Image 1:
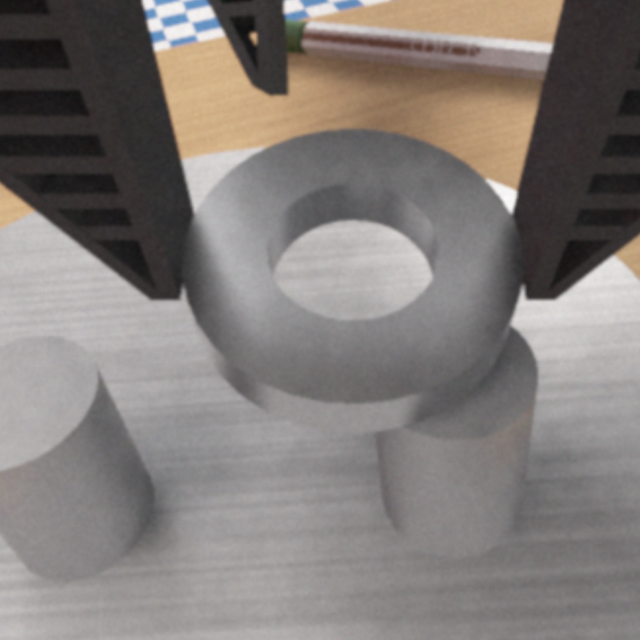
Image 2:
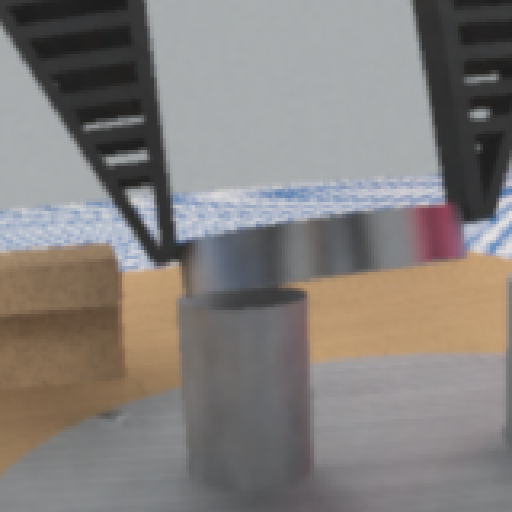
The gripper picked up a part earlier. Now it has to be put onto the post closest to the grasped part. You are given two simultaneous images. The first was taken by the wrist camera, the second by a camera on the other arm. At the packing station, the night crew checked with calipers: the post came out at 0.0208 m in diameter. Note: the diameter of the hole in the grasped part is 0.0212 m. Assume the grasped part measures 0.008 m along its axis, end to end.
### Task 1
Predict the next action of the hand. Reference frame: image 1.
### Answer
Swing the part's top 5° to the left and 10° further from the camera, pivoting on its bottom. Shift the part 12 mm to the right and 11 mm nearer to the camera. Then slide it straight on.
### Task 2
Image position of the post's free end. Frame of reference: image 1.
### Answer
(452, 367)
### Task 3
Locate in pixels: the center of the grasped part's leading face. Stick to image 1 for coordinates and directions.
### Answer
(353, 282)
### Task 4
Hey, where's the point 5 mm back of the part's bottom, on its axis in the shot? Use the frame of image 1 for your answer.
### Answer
(353, 260)
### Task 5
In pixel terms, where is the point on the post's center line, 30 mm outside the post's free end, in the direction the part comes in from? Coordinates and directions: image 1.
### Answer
(453, 174)
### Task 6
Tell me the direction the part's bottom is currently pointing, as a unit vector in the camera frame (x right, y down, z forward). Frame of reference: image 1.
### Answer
[0.00, 0.62, 0.78]
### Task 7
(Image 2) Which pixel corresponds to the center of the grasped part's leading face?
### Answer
(326, 277)
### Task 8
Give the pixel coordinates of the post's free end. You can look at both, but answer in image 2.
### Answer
(242, 296)
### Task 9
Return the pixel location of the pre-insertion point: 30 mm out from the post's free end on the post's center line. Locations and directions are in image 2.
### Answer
(233, 105)
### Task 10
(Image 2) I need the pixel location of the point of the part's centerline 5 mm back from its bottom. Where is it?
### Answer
(321, 244)
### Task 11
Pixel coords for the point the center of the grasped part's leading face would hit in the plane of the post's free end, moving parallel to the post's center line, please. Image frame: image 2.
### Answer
(327, 306)
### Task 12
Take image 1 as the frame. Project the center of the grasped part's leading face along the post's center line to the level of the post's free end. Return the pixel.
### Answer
(355, 304)
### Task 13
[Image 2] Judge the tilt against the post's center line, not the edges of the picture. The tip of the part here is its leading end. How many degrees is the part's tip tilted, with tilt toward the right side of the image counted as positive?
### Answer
6°
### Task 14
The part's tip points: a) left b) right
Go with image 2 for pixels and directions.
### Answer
b
